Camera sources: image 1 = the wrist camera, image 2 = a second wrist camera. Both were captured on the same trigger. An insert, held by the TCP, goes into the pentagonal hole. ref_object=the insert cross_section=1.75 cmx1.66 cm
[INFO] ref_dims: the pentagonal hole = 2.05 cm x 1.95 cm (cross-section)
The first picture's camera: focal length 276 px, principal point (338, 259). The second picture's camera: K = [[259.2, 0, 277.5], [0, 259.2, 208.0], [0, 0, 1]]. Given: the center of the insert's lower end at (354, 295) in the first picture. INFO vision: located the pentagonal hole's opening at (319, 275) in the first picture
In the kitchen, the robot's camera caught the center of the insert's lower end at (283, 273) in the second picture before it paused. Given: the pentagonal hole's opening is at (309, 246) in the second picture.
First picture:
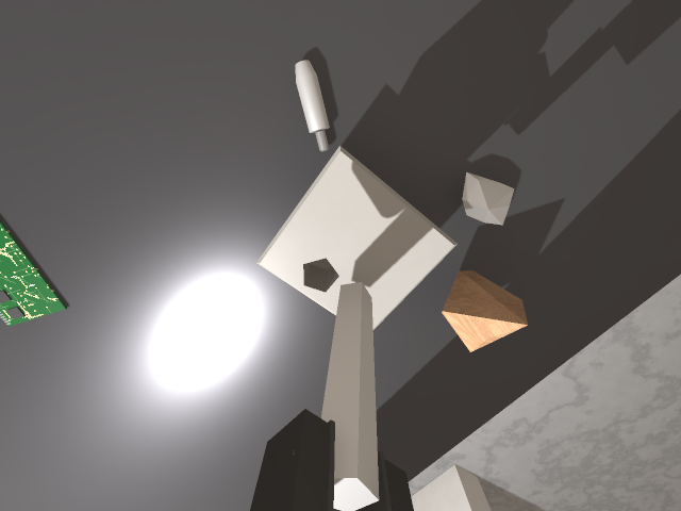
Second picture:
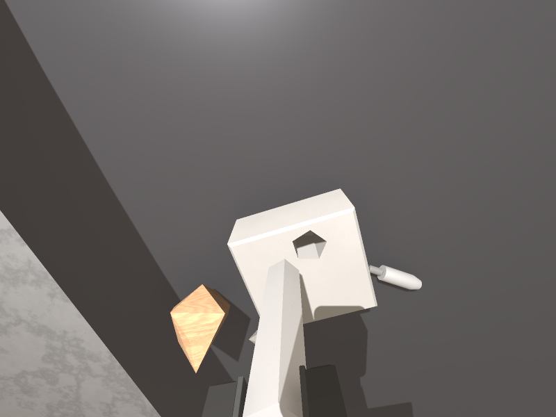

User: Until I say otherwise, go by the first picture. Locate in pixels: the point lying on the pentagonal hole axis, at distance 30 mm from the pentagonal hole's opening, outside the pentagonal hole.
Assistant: (315, 303)
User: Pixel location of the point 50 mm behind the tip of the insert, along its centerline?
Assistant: (348, 376)
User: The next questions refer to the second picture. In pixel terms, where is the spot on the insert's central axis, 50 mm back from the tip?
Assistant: (280, 335)
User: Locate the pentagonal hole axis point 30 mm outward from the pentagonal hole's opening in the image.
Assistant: (316, 276)
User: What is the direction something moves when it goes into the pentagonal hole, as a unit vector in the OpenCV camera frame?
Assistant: [0.00, -0.36, 0.93]
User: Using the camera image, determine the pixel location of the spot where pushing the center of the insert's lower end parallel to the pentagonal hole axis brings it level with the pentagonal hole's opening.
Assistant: (283, 262)
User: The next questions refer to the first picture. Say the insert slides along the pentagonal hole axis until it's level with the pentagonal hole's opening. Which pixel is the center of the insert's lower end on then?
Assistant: (353, 285)
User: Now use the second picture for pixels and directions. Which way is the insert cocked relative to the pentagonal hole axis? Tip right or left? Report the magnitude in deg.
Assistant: Right, 1 degree
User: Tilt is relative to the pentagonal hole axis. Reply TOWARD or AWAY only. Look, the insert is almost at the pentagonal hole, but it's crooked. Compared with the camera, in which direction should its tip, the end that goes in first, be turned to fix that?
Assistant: TOWARD
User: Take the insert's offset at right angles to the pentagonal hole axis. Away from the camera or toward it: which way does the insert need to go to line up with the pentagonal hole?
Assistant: toward
